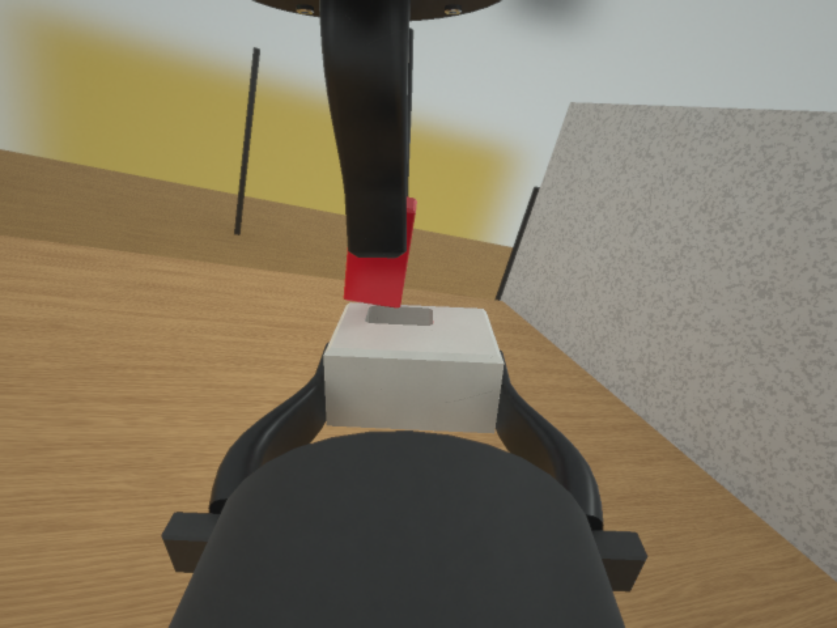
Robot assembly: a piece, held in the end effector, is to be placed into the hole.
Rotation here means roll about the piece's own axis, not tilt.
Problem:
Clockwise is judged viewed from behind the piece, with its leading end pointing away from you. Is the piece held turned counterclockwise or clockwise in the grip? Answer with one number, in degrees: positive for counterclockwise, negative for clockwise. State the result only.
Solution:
0.6
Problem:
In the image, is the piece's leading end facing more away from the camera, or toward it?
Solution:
away
